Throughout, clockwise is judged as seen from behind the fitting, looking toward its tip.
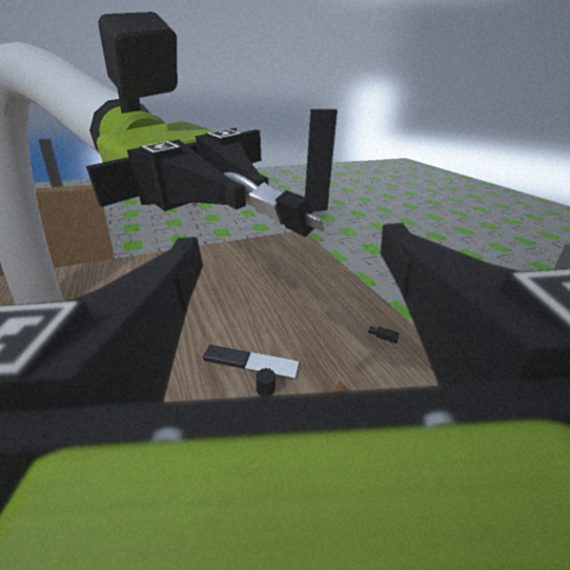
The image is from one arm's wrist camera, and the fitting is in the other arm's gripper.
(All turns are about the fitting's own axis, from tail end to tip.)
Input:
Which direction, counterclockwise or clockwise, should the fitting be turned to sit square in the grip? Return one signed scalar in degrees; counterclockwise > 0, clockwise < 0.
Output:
19
